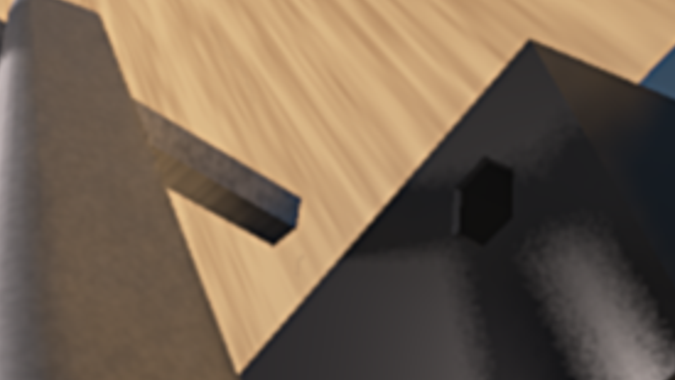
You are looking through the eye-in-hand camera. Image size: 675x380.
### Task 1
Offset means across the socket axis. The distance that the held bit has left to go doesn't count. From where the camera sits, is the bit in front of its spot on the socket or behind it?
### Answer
behind
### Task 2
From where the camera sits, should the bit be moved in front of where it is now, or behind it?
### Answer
in front
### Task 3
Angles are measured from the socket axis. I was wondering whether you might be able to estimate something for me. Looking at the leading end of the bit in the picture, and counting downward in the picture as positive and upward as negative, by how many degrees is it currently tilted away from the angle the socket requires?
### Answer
+9.3°
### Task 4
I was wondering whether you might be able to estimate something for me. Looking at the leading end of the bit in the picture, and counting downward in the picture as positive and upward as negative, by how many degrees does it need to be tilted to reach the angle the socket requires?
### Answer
-9.3°
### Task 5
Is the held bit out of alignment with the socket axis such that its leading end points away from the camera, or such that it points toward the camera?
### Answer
Away
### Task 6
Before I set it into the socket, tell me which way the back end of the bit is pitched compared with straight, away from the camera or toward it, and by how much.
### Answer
Toward the camera by 11.7°
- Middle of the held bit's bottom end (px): (281, 218)
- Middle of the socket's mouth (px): (482, 202)
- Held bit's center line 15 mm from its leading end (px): (184, 163)
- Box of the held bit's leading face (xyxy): [262, 194, 300, 243]
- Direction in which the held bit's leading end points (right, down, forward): [0.76, 0.47, 0.45]
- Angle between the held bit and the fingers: 86.1 degrees
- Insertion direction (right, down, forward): [0.90, 0.33, 0.28]
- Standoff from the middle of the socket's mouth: 3.5 mm
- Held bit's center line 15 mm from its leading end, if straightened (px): (163, 179)
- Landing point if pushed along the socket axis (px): (307, 227)
